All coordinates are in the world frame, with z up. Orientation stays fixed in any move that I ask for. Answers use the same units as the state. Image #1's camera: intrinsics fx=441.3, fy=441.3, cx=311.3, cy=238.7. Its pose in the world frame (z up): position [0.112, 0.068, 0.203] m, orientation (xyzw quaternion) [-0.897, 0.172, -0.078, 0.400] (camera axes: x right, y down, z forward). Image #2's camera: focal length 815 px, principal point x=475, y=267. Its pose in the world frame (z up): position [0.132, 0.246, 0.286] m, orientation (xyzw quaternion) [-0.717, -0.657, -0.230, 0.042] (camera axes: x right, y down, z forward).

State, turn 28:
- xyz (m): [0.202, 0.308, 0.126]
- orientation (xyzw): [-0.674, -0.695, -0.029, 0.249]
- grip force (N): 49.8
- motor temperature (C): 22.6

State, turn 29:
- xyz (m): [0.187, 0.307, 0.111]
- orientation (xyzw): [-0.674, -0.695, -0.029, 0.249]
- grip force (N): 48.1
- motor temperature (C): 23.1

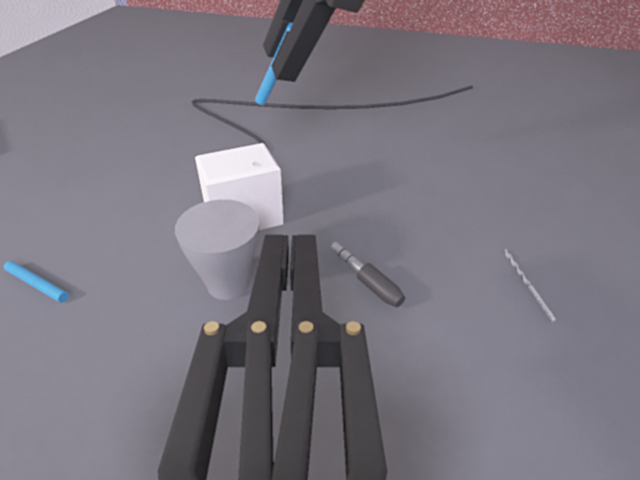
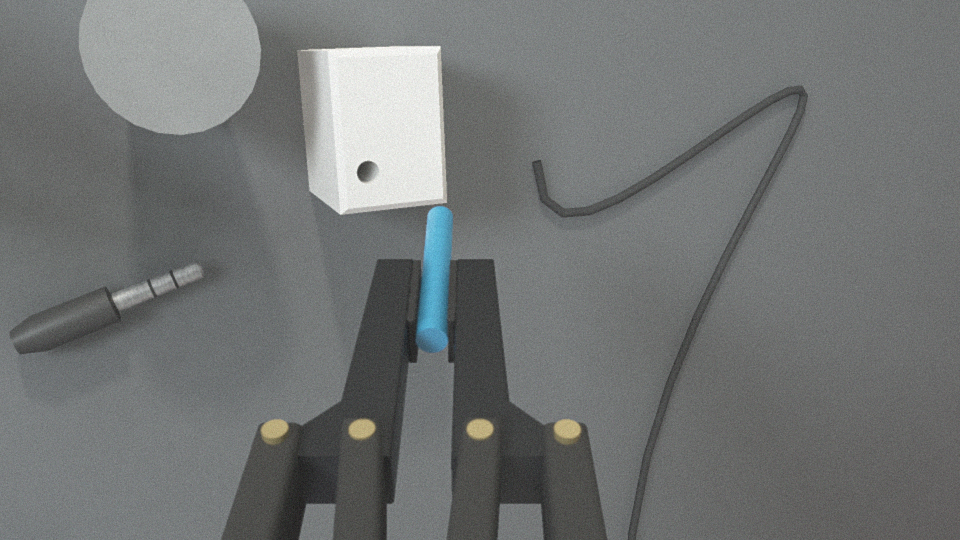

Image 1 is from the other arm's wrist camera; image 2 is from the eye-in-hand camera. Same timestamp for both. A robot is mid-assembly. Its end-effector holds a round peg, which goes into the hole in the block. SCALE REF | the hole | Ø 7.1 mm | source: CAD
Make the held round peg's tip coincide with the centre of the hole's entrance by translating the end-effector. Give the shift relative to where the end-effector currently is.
[-0.008, -0.009, -0.038]

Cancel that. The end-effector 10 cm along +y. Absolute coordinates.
[0.187, 0.407, 0.111]
